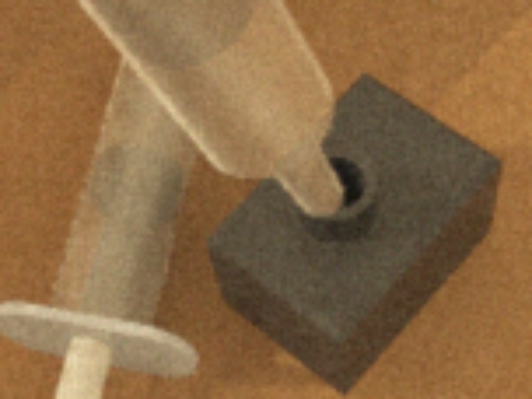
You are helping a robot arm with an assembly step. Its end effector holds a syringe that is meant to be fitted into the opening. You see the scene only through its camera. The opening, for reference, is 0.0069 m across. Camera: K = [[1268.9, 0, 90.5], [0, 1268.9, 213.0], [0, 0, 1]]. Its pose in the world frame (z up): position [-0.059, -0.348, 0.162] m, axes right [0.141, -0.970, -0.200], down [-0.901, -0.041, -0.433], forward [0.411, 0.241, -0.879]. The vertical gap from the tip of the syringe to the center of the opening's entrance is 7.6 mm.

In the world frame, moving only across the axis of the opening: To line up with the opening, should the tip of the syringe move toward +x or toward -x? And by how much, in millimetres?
6 mm +x
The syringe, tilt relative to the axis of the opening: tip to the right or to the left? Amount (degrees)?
14 deg right
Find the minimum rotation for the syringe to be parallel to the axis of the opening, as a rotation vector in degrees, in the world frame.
[14, 2, 0]
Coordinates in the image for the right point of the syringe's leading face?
[342, 192]
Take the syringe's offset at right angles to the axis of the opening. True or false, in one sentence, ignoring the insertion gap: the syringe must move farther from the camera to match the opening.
True, it must move farther from the camera.
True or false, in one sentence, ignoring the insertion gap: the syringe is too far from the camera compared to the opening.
False, it is not too far from the camera.
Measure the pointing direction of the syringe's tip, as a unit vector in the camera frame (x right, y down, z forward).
[0.43, 0.39, 0.81]
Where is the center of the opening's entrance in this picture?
[335, 183]
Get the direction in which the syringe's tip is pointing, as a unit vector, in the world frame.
[0.04, -0.24, -0.97]
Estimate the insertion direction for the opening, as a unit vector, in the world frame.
[0.00, 0.00, -1.00]
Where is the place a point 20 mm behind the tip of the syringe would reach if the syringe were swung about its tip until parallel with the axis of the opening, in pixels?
[313, 104]
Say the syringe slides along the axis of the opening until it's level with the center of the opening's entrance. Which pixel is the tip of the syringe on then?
[324, 226]
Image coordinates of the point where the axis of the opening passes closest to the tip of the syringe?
[333, 152]
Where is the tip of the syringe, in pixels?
[321, 196]
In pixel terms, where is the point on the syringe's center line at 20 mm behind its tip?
[263, 113]
